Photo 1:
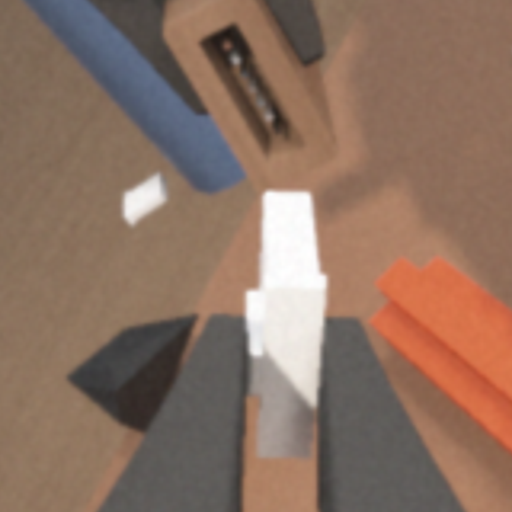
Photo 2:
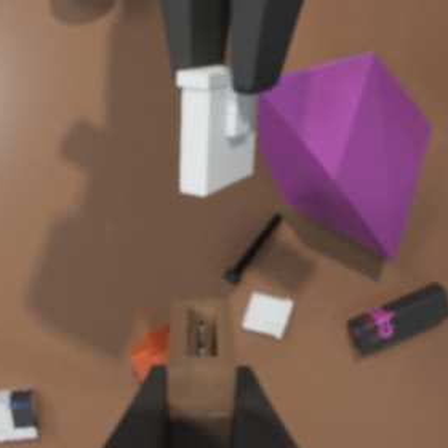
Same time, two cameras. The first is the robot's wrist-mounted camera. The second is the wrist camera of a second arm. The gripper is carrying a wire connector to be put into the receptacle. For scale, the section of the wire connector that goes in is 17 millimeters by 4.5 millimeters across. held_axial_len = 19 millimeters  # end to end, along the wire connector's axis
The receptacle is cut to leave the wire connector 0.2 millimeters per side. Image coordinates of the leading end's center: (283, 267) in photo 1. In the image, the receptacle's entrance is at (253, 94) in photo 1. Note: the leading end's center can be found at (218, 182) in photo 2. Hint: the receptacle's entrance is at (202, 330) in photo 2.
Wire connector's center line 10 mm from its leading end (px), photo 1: (286, 321)
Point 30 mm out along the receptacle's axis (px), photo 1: (265, 224)
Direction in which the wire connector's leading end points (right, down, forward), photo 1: [0.00, -0.57, 0.82]
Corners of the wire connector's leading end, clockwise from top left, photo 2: (179, 192), (230, 170), (253, 174), (204, 197)
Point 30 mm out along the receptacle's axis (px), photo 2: (205, 150)
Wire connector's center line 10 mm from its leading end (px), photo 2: (221, 123)
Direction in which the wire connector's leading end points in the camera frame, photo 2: [-0.02, 0.83, 0.55]
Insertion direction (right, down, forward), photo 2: [0.00, 0.84, 0.54]
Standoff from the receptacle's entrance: 23 mm
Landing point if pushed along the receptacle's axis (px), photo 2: (214, 306)
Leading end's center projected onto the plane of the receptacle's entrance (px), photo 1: (272, 166)
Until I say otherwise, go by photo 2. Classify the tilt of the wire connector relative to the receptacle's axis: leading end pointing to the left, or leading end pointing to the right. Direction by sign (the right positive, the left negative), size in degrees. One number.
-1.2
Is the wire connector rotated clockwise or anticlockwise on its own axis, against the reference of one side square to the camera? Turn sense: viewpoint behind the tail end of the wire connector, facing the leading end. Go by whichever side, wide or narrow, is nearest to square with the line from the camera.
Clockwise
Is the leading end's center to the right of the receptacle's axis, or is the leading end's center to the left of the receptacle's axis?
Right
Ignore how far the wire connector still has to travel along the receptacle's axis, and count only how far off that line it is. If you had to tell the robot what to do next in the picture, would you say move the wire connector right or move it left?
I'd say move it left.
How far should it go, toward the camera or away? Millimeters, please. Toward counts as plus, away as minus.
+9 mm
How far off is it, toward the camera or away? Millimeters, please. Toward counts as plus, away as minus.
-9 mm
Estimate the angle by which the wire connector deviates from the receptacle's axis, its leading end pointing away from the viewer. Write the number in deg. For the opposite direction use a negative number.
0.7
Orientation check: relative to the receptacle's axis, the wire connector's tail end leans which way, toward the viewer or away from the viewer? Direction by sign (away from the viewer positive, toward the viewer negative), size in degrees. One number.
-0.7
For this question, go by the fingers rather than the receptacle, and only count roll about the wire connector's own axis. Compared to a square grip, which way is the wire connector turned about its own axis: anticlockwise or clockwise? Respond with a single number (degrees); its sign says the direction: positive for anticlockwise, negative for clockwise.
-1.6
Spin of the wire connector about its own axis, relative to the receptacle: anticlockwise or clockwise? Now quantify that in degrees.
29.8° clockwise
